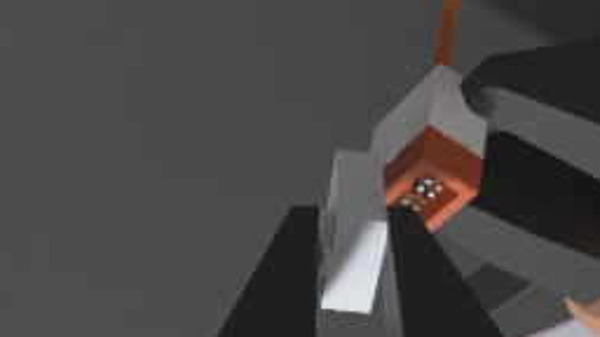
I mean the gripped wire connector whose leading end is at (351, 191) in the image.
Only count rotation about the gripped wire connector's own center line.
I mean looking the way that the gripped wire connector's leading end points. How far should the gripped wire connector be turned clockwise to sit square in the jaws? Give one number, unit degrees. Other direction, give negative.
-8
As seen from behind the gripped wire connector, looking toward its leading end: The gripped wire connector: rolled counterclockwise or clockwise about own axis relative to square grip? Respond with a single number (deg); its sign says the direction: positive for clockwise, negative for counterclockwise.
8
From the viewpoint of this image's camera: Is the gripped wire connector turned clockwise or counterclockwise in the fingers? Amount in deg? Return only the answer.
8° clockwise
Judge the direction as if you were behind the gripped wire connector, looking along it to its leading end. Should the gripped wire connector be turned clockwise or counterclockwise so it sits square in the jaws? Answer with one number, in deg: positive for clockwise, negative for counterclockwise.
-8
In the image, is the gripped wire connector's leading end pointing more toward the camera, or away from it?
away
